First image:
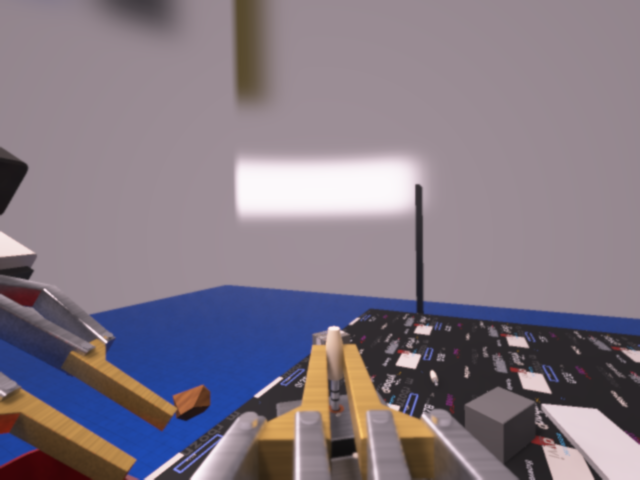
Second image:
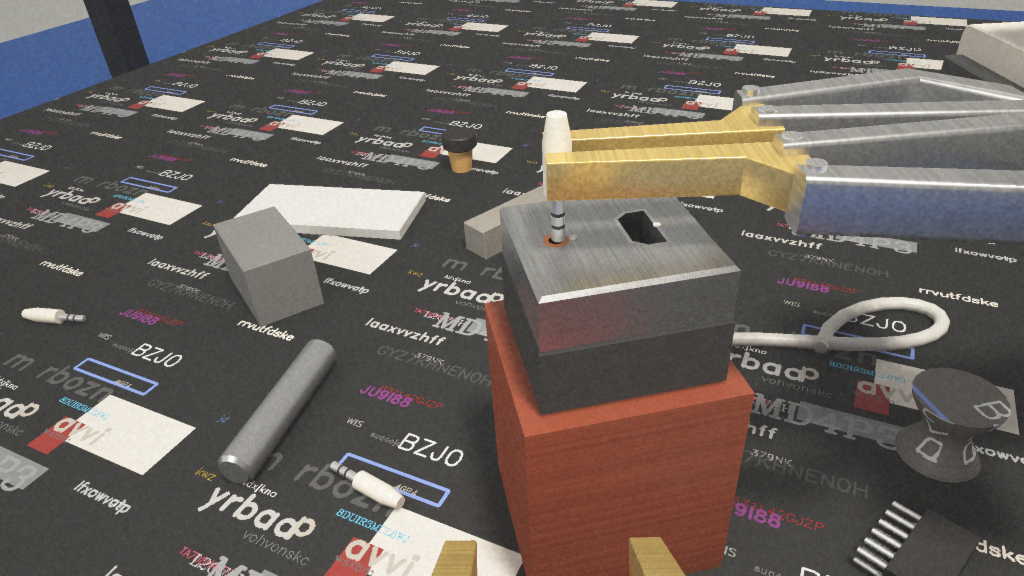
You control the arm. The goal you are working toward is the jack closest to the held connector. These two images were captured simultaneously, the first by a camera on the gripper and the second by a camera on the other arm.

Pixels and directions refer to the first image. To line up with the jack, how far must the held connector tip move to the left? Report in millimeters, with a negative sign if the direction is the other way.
-0.3
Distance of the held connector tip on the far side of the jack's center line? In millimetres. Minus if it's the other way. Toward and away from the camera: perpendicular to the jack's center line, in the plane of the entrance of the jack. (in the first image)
-0.7
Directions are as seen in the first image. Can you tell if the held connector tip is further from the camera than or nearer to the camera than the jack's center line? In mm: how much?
nearer, 0.7 mm
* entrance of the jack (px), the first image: (336, 408)
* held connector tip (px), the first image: (335, 409)
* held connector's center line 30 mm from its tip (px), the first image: (334, 338)
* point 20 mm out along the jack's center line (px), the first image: (335, 362)
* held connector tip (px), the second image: (558, 240)
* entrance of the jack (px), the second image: (555, 240)
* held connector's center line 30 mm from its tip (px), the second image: (556, 132)
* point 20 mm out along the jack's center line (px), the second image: (554, 170)
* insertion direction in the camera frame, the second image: [0.04, 0.82, 0.57]
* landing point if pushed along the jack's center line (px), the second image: (558, 240)
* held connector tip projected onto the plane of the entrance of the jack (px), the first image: (335, 409)
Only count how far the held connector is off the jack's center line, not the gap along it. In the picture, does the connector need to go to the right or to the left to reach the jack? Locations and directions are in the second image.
It needs to go to the left.
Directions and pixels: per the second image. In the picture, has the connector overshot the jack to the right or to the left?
It has overshot to the right.
